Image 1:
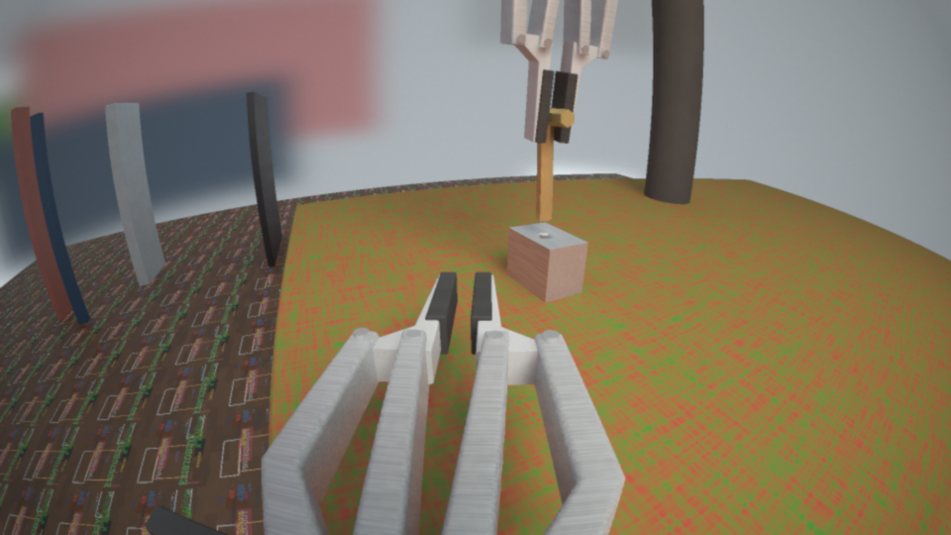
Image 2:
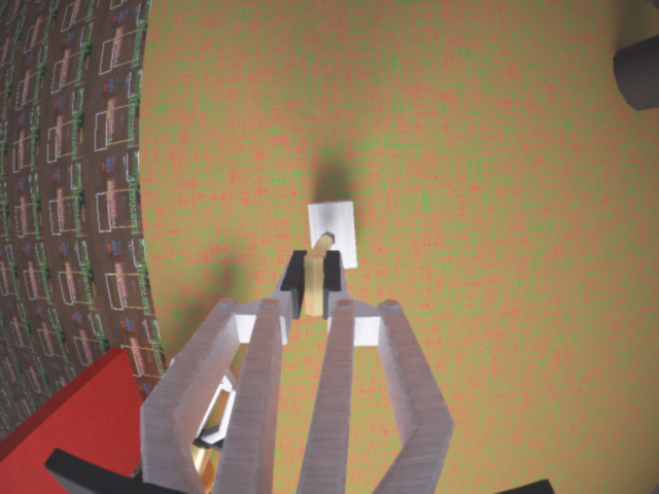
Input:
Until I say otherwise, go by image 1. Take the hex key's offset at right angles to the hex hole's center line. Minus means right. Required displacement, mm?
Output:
-1.1 mm

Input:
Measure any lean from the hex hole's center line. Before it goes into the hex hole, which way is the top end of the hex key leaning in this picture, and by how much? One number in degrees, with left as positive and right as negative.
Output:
2°

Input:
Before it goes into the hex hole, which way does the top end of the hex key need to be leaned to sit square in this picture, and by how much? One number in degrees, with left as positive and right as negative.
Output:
-2°

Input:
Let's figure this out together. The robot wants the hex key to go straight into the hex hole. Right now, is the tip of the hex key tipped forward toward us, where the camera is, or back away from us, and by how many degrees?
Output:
Back away from us, 2 degrees.

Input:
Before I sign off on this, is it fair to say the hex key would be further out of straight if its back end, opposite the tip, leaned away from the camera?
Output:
No
